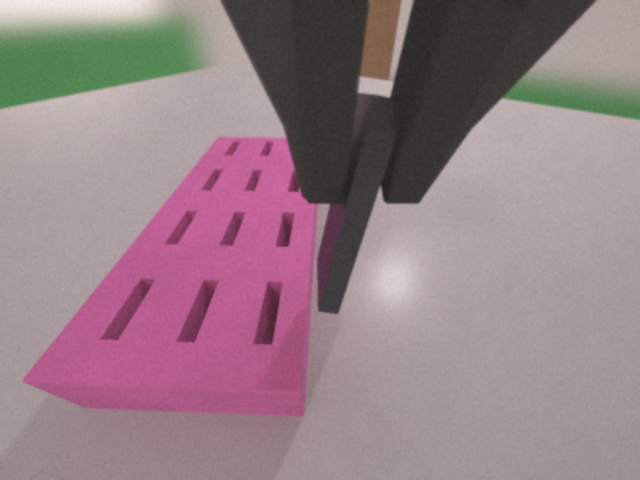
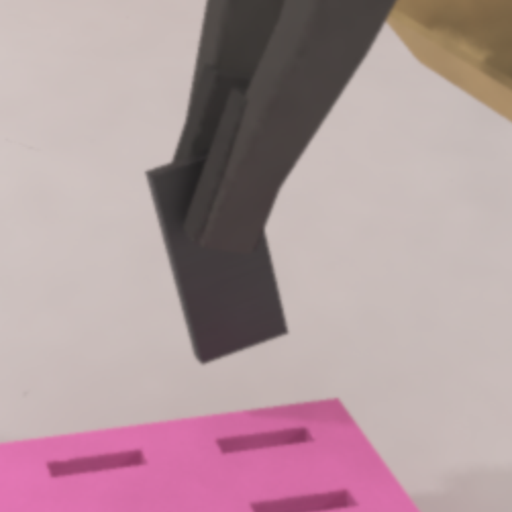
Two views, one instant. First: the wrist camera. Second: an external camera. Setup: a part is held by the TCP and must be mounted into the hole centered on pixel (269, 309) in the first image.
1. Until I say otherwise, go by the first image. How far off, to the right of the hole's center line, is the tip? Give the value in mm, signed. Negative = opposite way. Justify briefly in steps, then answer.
Tip at (326, 283), hole at (269, 309)
Gap along the axis ≈ 15.2 mm
Pushed straight in, it lands at (325, 310)
Its miss has a component of 55.5 px to the right
Scale that way ≈ 2.95 px/mm
Offset = 55.5 / 2.95 = 18.8 mm
Answer: 18.8
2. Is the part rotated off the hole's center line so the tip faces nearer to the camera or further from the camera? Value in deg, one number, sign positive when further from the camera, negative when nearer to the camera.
-11
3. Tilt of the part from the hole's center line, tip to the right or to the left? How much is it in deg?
13° left
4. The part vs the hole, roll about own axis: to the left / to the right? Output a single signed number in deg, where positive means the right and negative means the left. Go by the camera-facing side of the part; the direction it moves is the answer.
2
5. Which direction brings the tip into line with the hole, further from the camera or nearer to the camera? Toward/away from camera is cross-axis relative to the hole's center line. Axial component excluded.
Further
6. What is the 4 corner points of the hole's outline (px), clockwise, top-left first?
(267, 281), (282, 281), (272, 344), (253, 343)
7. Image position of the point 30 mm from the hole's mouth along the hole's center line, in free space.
(253, 249)
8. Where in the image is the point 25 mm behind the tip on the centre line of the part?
(346, 208)
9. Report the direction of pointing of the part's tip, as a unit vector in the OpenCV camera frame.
[-0.20, 0.85, 0.48]
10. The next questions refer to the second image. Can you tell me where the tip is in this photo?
(241, 345)
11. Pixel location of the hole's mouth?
(265, 439)
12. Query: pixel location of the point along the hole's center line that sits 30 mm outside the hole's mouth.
(276, 335)
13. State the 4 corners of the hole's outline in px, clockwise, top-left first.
(214, 438), (306, 426), (315, 440), (222, 453)
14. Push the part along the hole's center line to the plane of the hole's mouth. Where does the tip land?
(237, 394)
